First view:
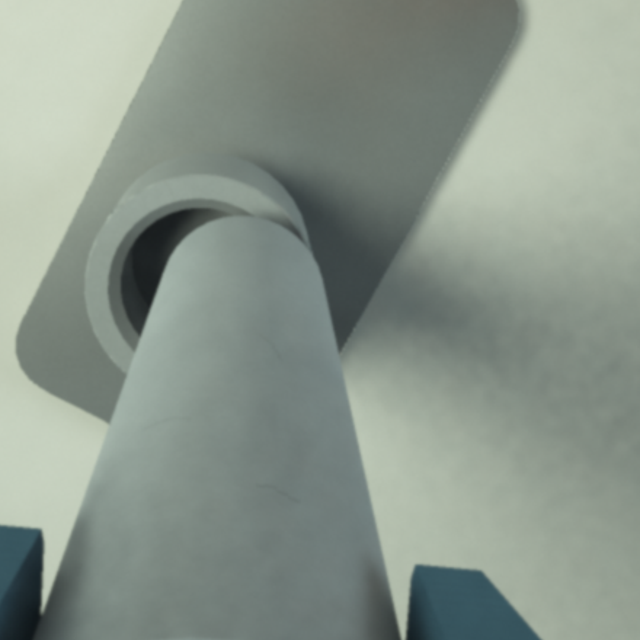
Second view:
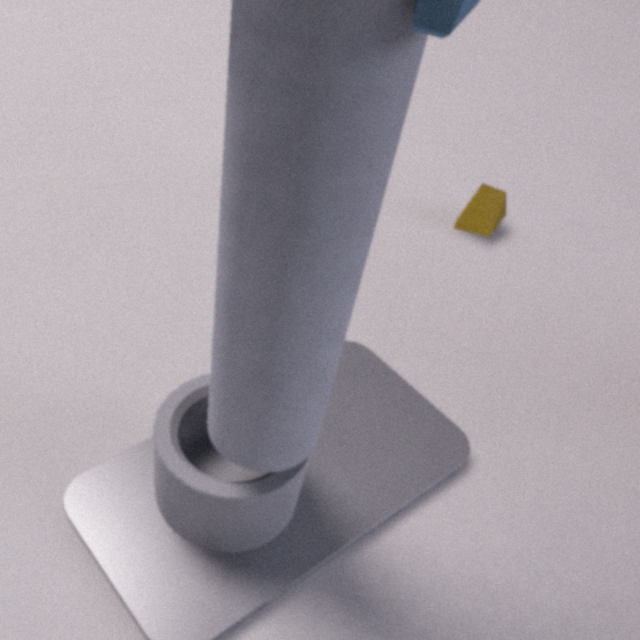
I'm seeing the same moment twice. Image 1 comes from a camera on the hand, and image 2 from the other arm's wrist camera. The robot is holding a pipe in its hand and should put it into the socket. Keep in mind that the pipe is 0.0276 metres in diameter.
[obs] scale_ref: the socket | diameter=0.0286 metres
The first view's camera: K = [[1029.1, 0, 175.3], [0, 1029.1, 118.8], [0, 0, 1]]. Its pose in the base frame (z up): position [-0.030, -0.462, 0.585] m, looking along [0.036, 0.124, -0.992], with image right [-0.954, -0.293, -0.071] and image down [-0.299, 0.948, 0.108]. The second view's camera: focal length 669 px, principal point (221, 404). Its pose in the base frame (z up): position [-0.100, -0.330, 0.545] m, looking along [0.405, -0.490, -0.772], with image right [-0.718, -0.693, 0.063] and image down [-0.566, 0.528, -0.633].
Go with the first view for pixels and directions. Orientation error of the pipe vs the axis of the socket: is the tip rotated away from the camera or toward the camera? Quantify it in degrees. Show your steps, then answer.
Tip at (241, 295)
50 mm back along its center line: (234, 413)
If it were straight, that would be at (238, 410)
The difference has a component of 3.2 px away from the camera
At about 7.96 px/mm, that's 3.2 / 7.96 = 0.4 mm
Its back end leans asin(0.4 / 50) = 0° that way
Answer: 0 degrees

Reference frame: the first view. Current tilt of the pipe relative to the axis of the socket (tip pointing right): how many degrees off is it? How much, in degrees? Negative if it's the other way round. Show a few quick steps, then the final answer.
Tip at (241, 295)
50 mm back along its center line: (234, 413)
If it were straight, that would be at (238, 410)
The difference has a component of 4.2 px left
At about 8.3 px/mm, that's 4.2 / 8.3 = 0.5 mm
Its back end leans asin(0.5 / 50) = 1° that way, so its tip points right
Answer: 1

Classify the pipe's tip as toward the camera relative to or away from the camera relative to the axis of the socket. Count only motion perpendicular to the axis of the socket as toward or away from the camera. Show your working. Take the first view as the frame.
The first view: tip at (241, 295), socket at (200, 290)
The second view: tip at (263, 425), socket at (233, 429)
Let g be the gap along the axis, d the offset away from the first view's camera, and s the offset to the right in the first view
s ≈ 7.2 mm
In the first view it looks -0.4 mm out along the axis: 0.27 g + 0.96 d - 0.07 s = -0.4
In the second view it looks 2.0 mm out along the axis: 0.61 g - 0.71 d - 0.35 s = 2.0
Solving: g = 5.7 mm, d = -1.5 mm
Answer: toward
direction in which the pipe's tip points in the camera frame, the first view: [0.08, -0.11, 0.99]
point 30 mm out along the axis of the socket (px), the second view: (243, 347)
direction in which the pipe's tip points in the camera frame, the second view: [-0.05, 0.63, 0.77]
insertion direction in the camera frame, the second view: [-0.06, 0.63, 0.77]
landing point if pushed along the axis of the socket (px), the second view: (260, 439)
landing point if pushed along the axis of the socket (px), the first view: (242, 286)

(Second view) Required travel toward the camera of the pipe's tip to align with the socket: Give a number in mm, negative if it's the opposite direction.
-1.6

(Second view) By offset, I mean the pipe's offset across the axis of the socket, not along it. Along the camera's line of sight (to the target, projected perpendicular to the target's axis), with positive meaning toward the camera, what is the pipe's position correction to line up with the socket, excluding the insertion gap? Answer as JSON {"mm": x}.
{"mm": -1.6}
